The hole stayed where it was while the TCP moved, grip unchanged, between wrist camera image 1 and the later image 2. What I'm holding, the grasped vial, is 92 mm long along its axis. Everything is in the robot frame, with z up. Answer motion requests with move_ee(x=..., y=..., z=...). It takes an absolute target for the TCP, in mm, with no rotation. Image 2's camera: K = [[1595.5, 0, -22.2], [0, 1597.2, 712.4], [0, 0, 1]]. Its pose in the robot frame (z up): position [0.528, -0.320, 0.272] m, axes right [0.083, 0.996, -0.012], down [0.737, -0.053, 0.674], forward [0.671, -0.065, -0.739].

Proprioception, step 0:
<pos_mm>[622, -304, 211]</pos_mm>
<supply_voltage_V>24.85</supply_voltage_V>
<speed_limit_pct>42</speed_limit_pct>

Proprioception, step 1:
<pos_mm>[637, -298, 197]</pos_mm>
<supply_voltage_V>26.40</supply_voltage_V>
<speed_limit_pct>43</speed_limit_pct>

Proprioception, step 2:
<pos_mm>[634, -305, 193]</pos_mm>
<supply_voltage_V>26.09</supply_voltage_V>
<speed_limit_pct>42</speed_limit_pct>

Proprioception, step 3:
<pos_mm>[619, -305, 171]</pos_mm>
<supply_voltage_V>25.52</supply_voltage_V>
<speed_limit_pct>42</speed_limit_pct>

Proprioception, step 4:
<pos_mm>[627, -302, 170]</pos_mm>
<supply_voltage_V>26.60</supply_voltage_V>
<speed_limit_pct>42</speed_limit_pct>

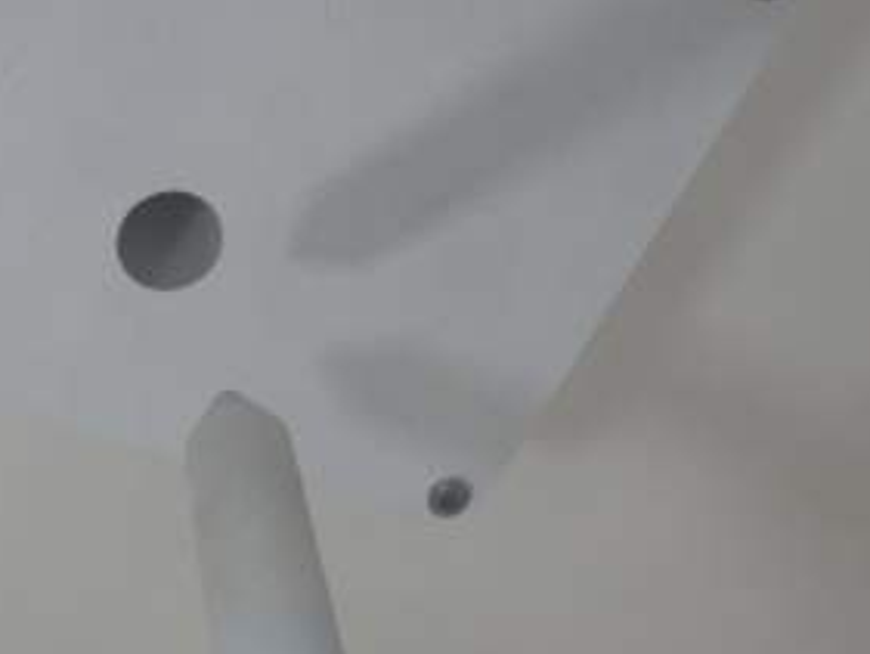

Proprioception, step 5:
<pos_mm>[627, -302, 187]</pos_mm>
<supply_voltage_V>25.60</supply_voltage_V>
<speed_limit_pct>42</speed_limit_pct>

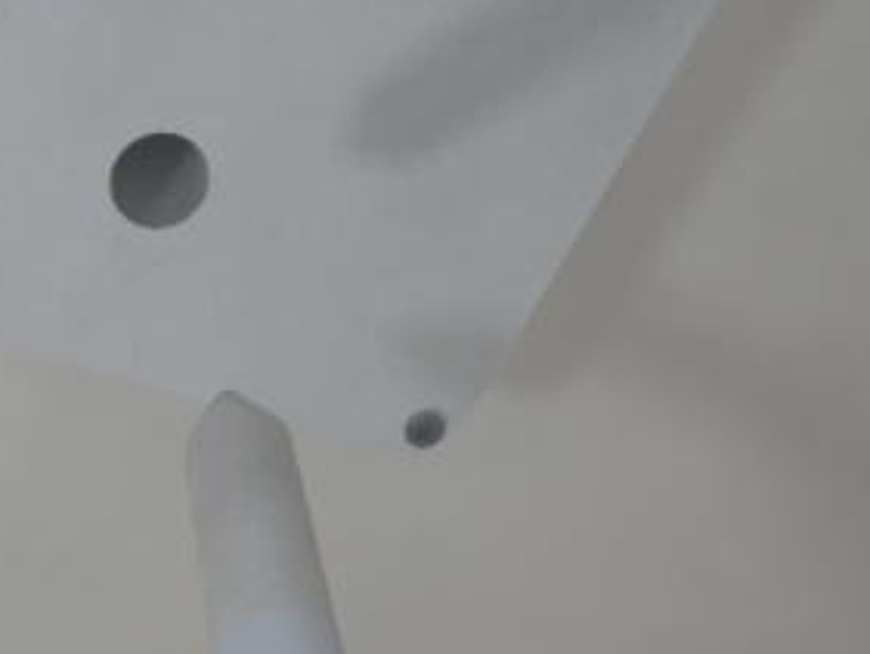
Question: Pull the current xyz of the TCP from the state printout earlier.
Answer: [627, -302, 187]

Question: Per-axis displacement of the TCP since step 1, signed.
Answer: [-10, -4, -10]

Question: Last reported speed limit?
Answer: 42%
